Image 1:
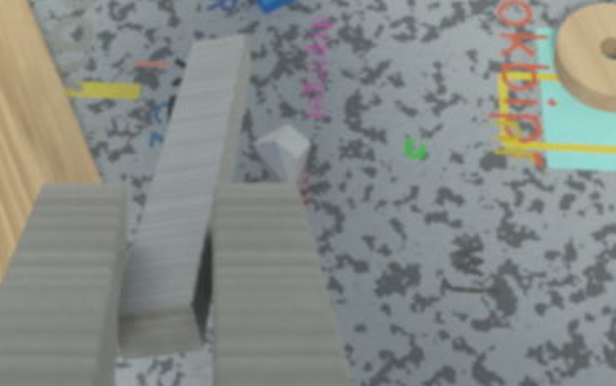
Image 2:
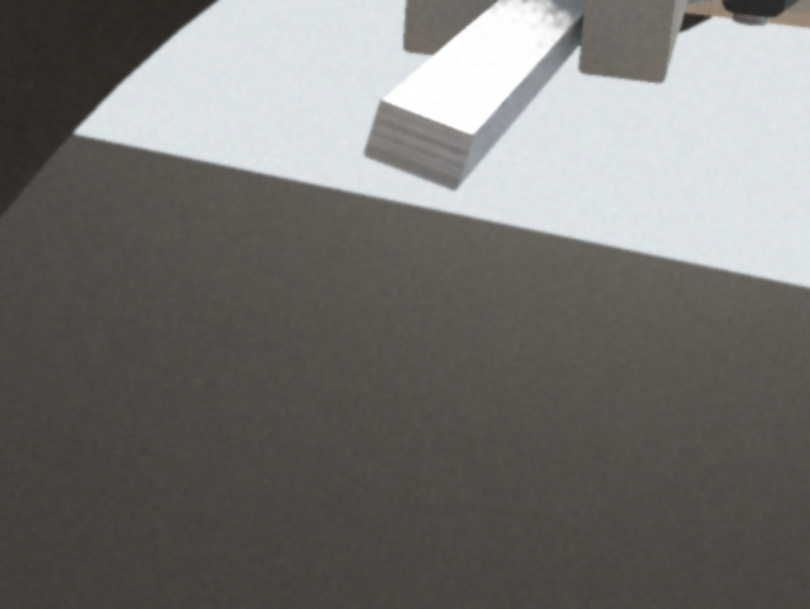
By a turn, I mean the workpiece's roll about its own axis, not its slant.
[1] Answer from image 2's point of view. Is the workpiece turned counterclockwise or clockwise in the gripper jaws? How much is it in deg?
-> Clockwise, 13°
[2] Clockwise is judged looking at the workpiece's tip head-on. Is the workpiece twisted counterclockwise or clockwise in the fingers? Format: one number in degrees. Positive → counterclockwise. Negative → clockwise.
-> -13
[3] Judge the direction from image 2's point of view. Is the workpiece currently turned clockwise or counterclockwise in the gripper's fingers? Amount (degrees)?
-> Clockwise, 13°
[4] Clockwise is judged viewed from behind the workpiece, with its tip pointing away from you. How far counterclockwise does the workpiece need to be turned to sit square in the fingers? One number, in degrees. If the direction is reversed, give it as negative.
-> -13
